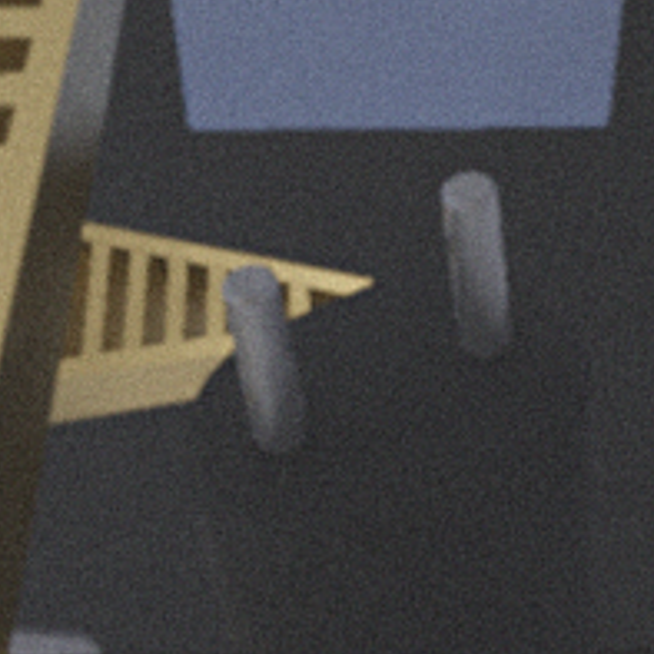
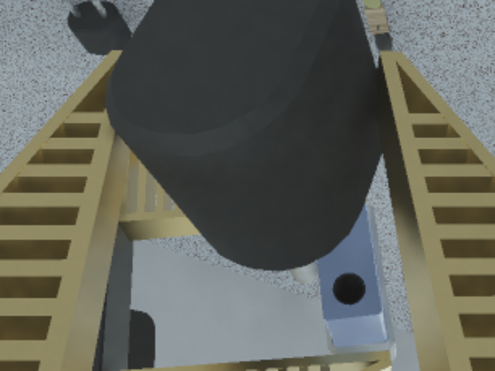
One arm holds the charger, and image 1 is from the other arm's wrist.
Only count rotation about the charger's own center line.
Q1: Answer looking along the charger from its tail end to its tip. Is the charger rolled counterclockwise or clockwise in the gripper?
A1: Clockwise
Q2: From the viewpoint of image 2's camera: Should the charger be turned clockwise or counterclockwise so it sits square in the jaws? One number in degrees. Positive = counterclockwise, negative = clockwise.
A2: 23.7
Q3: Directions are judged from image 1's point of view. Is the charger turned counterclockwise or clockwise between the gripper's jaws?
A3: Counterclockwise
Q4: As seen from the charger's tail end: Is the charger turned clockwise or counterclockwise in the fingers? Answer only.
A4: Clockwise
